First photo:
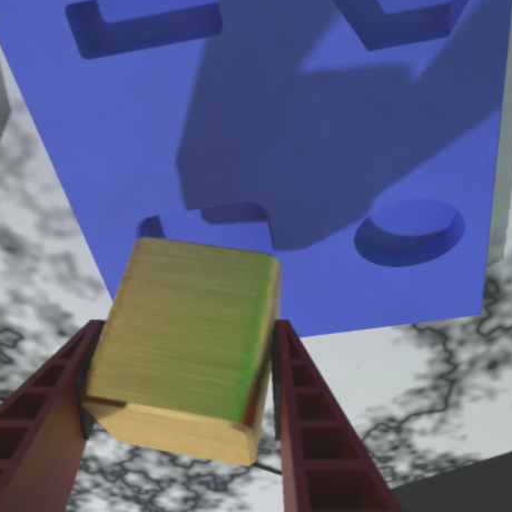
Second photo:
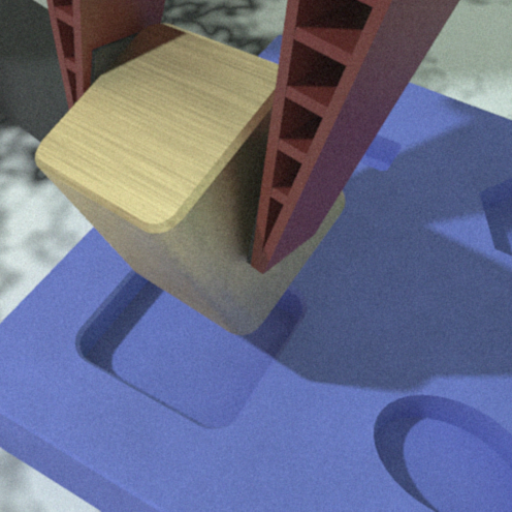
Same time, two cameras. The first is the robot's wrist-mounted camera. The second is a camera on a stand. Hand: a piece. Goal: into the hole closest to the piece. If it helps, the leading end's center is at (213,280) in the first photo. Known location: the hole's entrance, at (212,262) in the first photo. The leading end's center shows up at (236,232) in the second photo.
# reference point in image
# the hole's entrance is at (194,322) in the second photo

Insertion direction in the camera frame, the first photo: [0.00, -0.58, 0.81]

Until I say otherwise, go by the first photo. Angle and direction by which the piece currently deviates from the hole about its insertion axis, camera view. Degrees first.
10° clockwise
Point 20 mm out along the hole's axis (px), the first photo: (208,301)

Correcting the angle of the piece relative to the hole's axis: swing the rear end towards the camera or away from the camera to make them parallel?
Towards

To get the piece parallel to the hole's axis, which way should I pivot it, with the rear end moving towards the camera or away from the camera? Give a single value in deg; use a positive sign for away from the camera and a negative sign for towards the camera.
-22
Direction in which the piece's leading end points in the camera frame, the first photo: [0.18, -0.82, 0.54]
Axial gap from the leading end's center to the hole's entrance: 24 mm
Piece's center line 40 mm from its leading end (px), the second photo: (166,130)
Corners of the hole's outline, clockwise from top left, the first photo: (133,220), (263,200), (282,300), (168,315)
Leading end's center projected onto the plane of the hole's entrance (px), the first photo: (217,233)

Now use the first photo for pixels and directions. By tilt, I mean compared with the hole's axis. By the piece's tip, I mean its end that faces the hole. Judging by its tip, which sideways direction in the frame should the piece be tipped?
Left

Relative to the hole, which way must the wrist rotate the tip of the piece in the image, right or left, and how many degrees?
Left, 8 degrees
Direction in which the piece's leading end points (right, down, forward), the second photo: [0.32, 0.58, 0.75]

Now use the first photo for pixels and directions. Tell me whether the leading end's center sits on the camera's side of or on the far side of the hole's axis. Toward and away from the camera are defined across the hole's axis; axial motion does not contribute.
Camera's side

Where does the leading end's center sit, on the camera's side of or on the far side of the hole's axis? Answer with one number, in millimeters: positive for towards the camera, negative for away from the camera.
12
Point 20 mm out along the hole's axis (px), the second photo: (193,270)
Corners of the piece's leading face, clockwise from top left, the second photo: (226,143), (348,200), (248,338), (129,263)
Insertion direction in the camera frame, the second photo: [-0.05, 0.74, 0.68]
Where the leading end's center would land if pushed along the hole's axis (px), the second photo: (233,296)
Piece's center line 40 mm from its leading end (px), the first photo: (178,416)
